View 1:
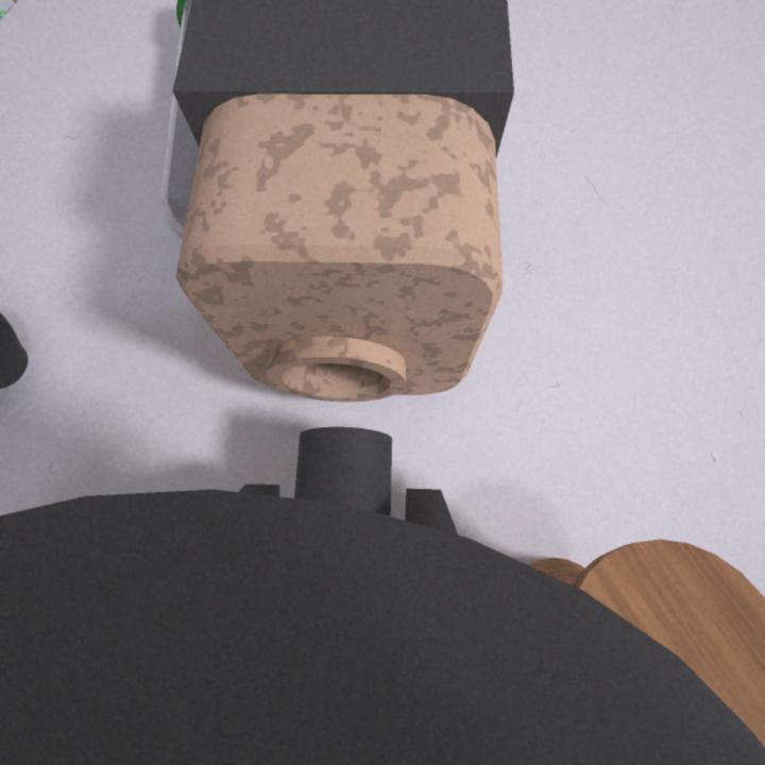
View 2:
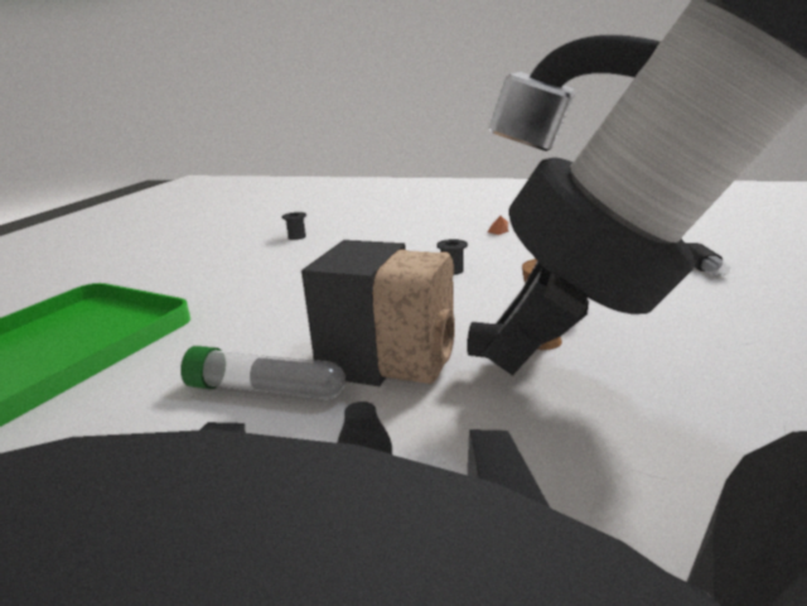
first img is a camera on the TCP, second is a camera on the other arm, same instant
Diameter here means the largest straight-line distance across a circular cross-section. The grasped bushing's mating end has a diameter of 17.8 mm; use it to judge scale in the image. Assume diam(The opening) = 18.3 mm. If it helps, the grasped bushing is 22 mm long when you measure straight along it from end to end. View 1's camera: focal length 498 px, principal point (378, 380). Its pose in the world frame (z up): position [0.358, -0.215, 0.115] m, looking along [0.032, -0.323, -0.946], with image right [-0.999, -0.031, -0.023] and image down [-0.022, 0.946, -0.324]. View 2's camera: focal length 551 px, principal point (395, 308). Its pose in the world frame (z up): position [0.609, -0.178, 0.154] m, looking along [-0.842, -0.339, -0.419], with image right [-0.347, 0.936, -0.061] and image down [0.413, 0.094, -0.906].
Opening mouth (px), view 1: (336, 382)
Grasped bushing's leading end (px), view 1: (346, 437)
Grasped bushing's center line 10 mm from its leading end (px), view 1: (343, 490)
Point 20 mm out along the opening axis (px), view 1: (330, 484)
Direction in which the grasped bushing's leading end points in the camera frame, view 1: [0.03, -0.95, 0.32]
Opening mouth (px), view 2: (448, 336)
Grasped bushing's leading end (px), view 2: (470, 338)
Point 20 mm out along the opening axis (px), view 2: (487, 341)
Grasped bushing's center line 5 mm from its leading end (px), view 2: (480, 339)
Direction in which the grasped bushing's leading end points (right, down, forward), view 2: [-0.94, -0.09, 0.34]
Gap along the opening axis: 10.9 mm
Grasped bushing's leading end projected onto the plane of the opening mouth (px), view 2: (449, 336)
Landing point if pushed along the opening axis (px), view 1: (349, 384)
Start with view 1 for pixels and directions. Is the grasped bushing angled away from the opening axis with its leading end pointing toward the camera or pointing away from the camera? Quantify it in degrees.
0.0°
